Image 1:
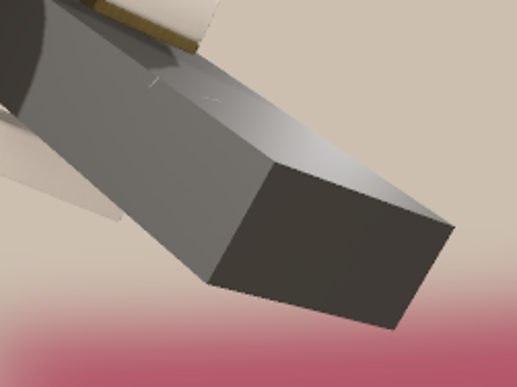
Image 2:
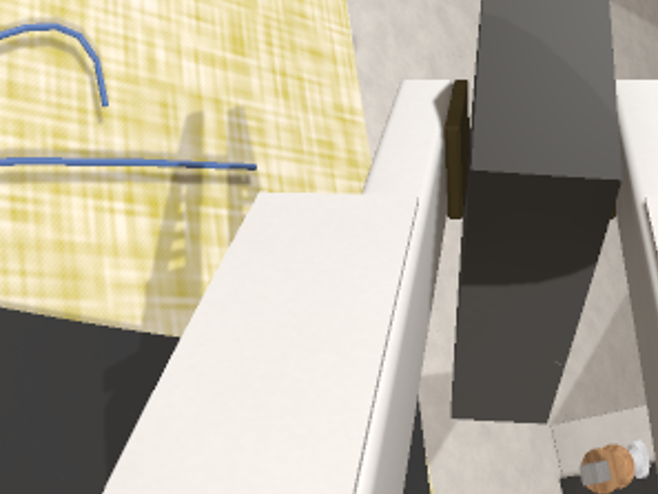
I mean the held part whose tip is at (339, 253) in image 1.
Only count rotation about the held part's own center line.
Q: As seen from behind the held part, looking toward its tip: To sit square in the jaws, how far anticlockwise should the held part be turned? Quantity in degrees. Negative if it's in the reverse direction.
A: +1
